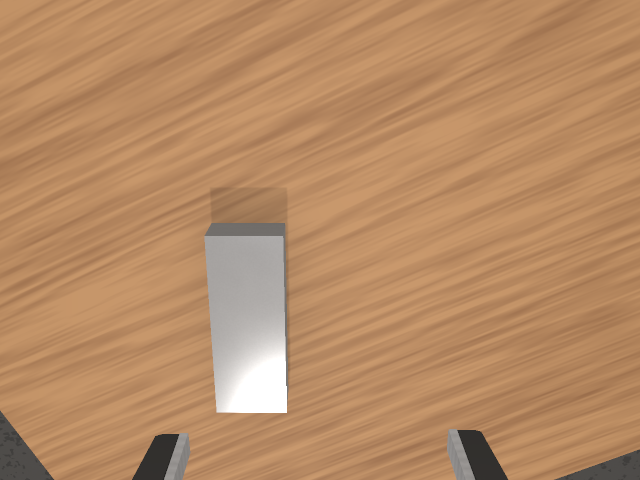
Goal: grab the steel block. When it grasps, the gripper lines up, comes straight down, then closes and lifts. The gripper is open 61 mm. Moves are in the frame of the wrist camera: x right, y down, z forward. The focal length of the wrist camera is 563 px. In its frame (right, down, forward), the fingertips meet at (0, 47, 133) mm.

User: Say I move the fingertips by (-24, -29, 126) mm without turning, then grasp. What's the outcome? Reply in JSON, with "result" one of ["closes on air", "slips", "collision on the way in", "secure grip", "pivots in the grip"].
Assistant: {"result": "secure grip"}

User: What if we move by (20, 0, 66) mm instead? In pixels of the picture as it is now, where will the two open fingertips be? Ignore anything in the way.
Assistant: (289, 374) and (461, 372)

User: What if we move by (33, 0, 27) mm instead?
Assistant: (327, 408) and (541, 405)

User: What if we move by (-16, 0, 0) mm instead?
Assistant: (121, 442) and (379, 438)

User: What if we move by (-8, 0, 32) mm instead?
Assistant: (187, 403) and (395, 400)

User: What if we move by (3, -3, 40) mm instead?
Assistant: (229, 386) and (427, 384)
